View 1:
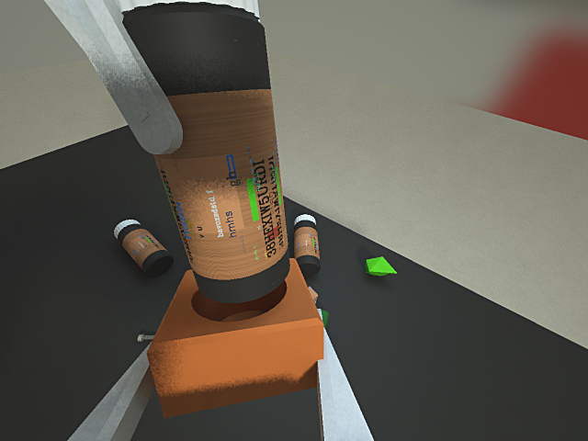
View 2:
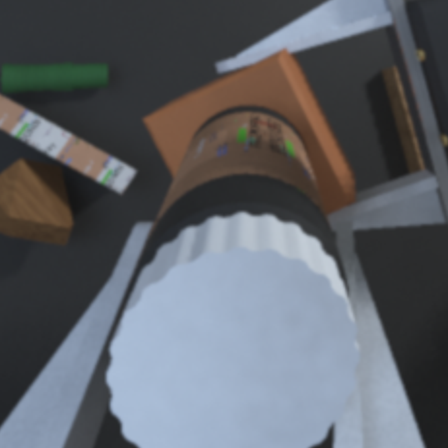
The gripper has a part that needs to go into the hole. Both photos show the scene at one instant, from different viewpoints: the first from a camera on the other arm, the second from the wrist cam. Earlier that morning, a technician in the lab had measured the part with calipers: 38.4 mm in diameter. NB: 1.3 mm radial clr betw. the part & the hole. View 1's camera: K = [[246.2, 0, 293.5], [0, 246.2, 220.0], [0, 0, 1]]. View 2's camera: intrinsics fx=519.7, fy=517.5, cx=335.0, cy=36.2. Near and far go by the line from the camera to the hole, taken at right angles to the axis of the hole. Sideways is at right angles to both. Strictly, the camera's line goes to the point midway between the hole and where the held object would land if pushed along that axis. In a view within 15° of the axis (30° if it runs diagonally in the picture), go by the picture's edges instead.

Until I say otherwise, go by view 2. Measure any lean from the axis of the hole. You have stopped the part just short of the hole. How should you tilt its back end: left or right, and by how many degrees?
Left, 8.4°

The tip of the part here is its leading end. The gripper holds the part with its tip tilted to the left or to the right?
The tip is tilted to the left.

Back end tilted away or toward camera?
toward

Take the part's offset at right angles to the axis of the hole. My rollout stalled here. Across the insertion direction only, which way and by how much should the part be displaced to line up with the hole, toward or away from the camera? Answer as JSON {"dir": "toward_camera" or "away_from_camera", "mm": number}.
{"dir": "away_from_camera", "mm": 3}

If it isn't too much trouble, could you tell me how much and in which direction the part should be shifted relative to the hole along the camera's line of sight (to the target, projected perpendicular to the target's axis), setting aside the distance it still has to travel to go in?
3 mm away from the camera
